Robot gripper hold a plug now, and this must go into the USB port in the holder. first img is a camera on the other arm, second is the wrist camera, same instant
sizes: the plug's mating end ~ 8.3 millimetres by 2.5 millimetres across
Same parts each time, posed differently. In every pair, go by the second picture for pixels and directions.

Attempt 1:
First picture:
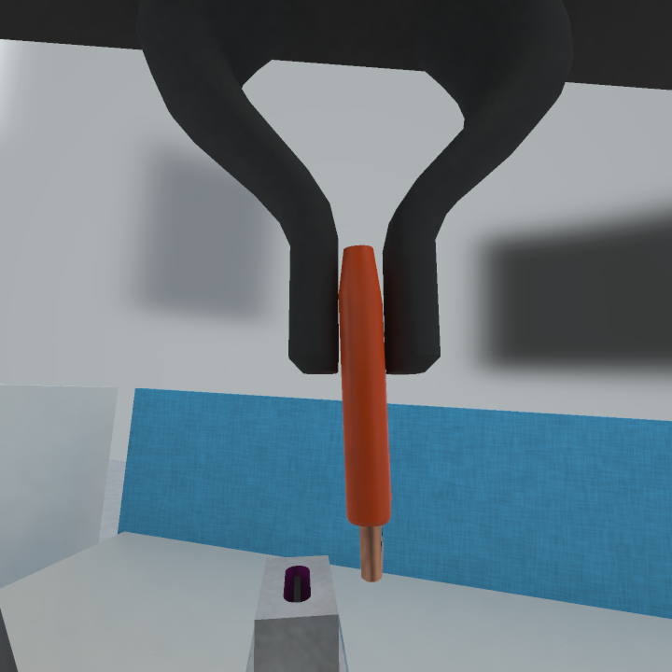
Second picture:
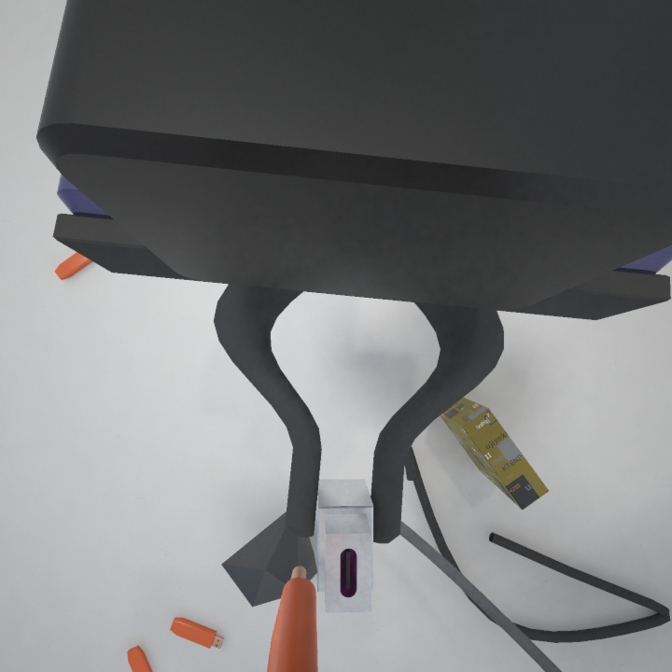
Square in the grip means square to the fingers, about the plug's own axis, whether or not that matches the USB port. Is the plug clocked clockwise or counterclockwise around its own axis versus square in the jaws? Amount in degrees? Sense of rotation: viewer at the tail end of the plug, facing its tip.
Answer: 14° clockwise
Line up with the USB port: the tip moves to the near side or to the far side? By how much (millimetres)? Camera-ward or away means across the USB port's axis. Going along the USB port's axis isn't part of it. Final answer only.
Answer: 2 mm to the near side
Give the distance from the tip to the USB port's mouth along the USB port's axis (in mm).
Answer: 0

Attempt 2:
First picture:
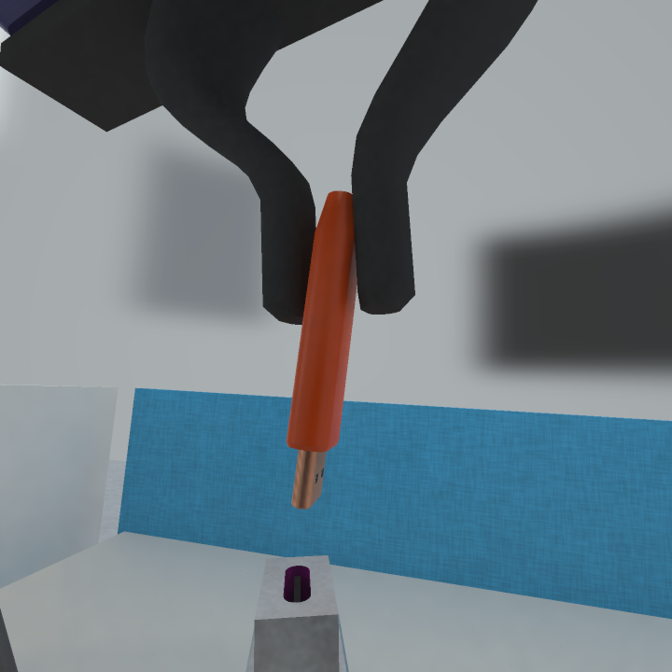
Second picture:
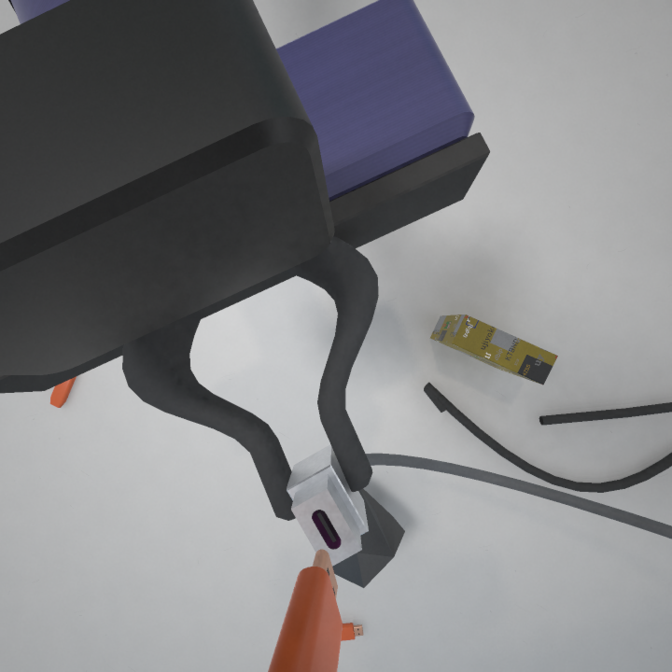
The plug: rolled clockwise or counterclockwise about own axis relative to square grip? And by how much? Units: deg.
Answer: 16° counterclockwise
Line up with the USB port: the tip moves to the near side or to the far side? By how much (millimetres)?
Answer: 3 mm to the near side
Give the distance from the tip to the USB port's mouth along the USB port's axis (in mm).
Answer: 8

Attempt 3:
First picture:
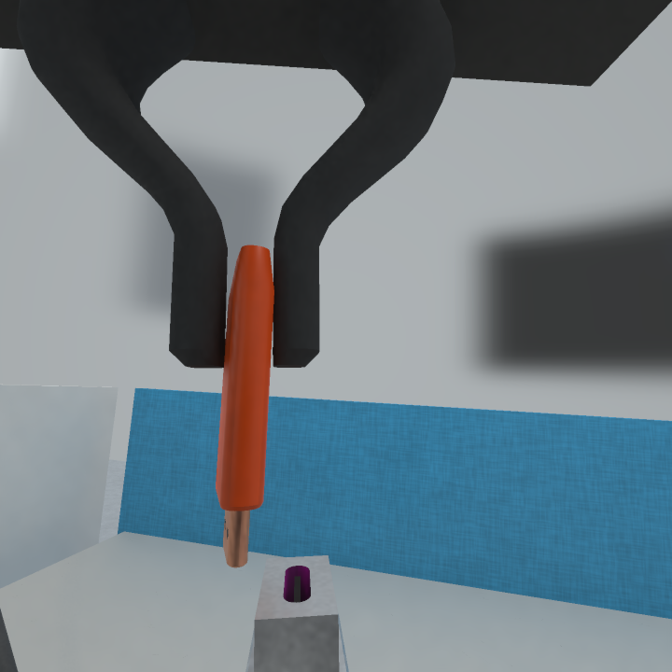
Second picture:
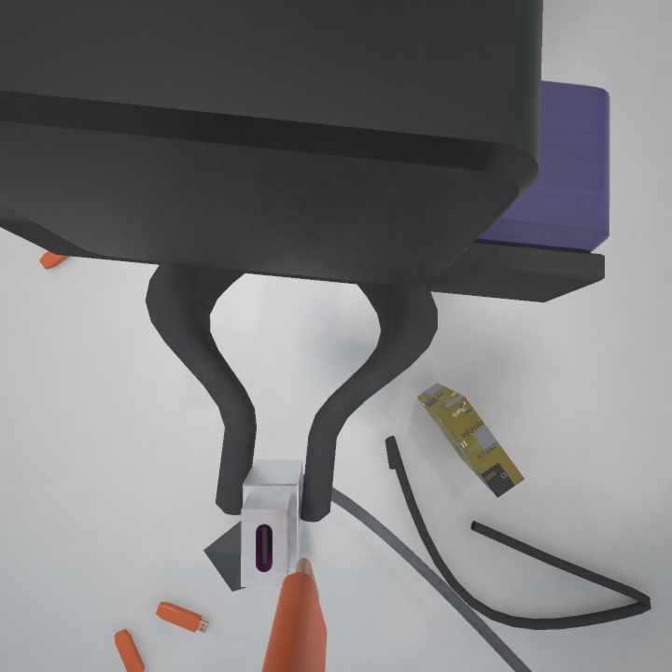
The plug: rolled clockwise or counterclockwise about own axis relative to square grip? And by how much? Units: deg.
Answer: 15° counterclockwise
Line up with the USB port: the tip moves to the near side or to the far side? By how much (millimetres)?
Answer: 4 mm to the near side
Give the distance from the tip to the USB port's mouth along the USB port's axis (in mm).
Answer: 2

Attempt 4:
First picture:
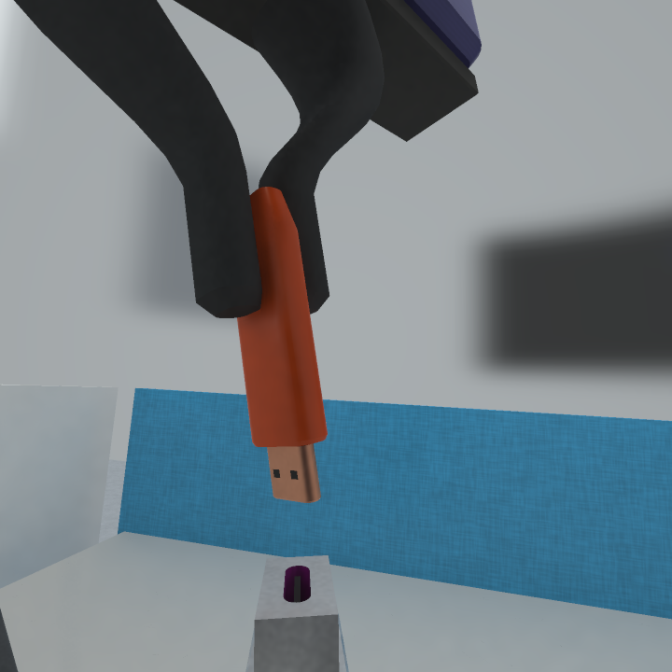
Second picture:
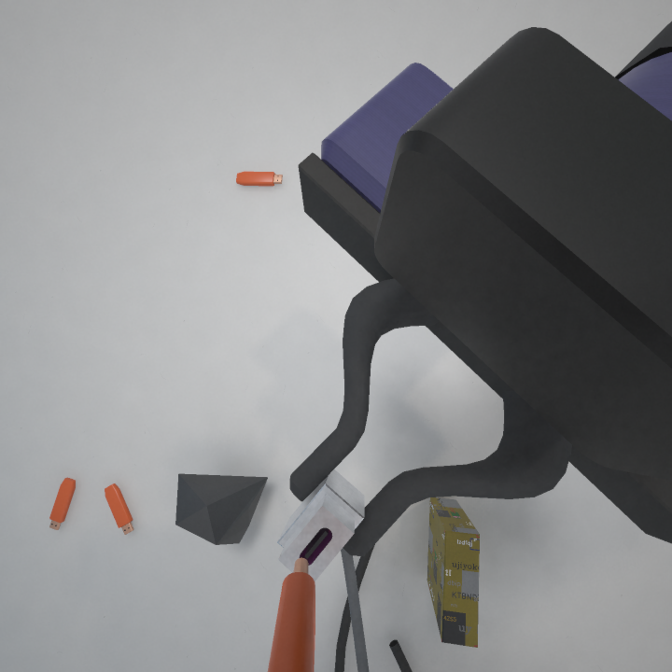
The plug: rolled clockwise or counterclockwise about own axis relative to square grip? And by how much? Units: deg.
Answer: 0°
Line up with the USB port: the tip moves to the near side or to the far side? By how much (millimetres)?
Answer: 2 mm to the near side
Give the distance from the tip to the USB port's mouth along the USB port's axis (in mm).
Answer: 9

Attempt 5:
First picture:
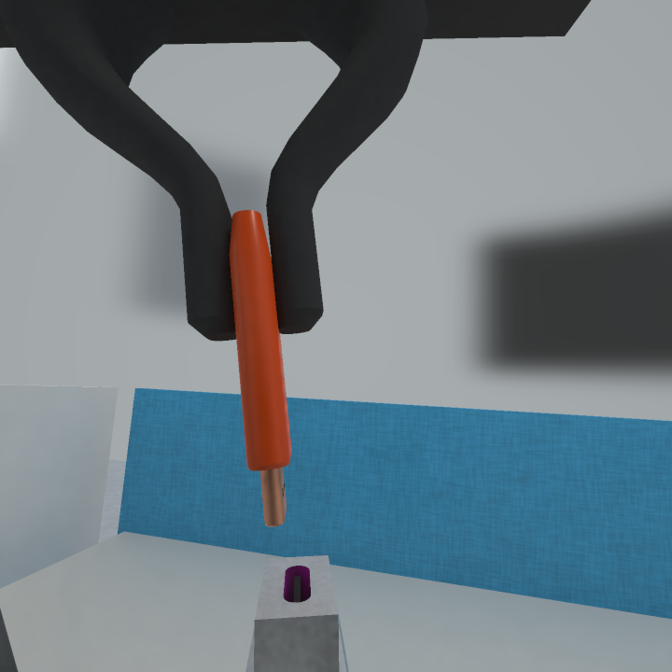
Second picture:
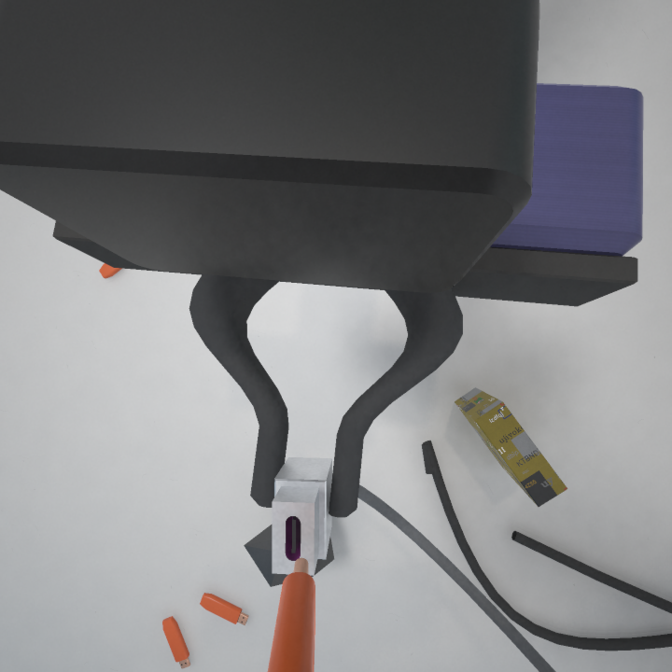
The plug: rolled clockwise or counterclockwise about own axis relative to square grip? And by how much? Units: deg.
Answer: 0°
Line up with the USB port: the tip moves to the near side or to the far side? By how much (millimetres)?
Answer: 3 mm to the near side
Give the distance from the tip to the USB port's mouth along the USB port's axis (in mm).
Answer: 6

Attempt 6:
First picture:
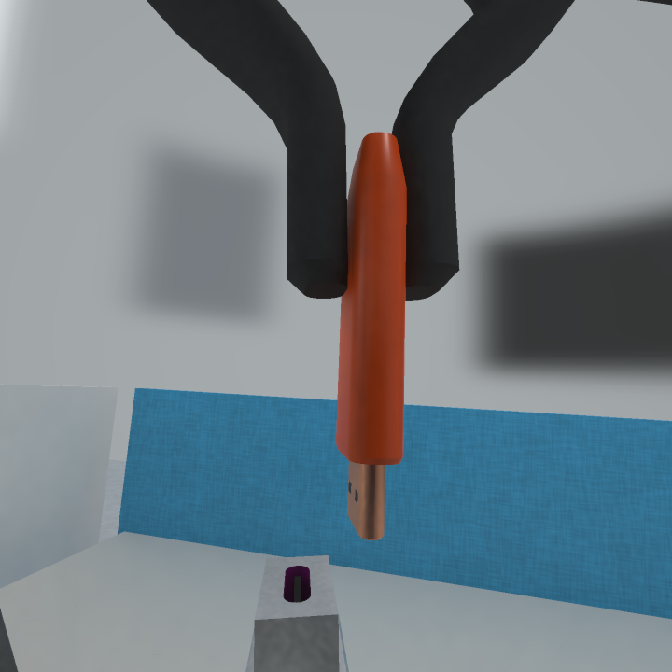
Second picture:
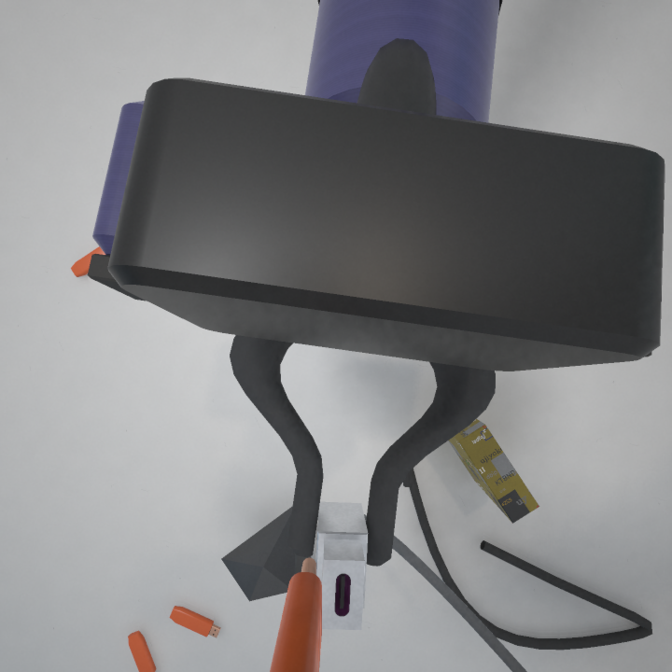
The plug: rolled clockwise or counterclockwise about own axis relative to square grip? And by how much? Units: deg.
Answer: 0°
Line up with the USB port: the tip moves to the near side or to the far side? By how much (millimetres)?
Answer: 9 mm to the far side
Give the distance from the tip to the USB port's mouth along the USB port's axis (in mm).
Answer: 9
